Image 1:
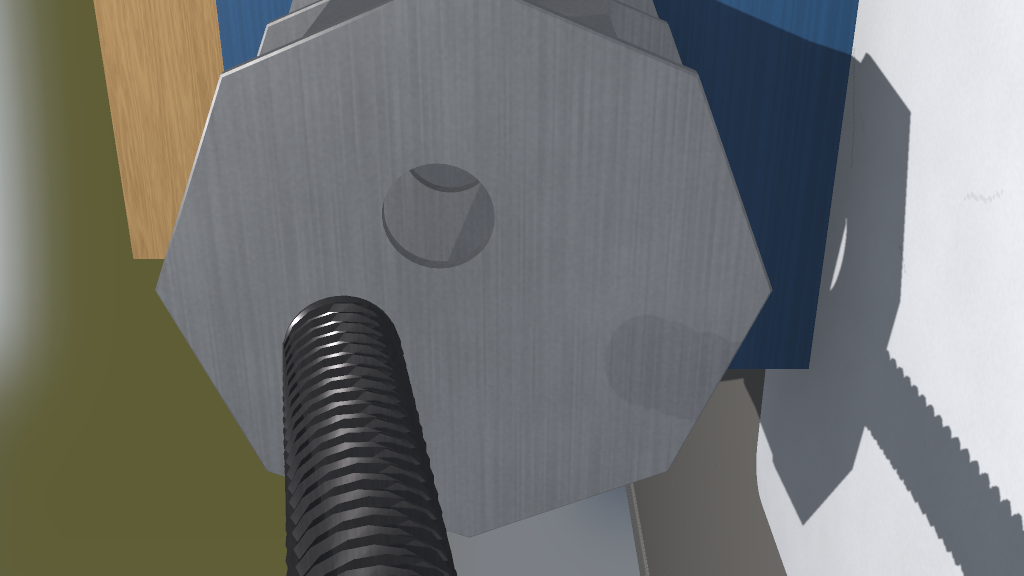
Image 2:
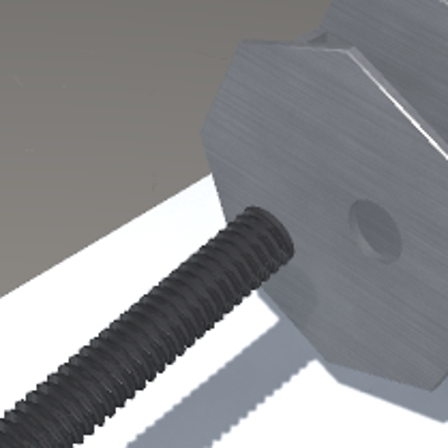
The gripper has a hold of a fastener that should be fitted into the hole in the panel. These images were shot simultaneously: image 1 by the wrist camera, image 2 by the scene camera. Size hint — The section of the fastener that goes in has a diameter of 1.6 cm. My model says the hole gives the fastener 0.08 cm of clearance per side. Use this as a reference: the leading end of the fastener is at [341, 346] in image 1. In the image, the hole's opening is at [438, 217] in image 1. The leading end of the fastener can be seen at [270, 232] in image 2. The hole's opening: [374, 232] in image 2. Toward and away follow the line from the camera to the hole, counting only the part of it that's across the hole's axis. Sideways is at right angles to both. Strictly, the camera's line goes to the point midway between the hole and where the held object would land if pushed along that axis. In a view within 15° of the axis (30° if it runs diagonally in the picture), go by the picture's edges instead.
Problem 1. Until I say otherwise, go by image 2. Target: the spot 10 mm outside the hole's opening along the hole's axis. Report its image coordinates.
[346, 250]
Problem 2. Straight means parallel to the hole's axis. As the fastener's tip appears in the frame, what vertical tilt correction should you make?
Tip tilted down
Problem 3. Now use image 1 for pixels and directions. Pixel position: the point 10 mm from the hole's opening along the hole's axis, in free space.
[434, 242]
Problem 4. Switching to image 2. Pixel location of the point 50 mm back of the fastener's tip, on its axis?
[108, 371]
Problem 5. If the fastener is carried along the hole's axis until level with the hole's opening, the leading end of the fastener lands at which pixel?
[355, 180]
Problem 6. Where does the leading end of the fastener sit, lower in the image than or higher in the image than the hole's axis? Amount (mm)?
higher, 13.0 mm
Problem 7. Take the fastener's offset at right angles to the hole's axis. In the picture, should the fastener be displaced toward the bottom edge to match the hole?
Yes
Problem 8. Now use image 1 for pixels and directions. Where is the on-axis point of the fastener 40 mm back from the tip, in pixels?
[364, 522]
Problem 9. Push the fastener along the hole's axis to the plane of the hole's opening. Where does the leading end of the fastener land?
[366, 260]
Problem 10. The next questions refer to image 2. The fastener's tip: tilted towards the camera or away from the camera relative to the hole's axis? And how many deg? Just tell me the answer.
towards, 8°
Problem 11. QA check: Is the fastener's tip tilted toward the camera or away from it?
The tip is tilted 8° toward the camera.
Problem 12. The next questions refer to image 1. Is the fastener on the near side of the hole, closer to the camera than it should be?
No
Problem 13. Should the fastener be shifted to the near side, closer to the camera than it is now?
Yes
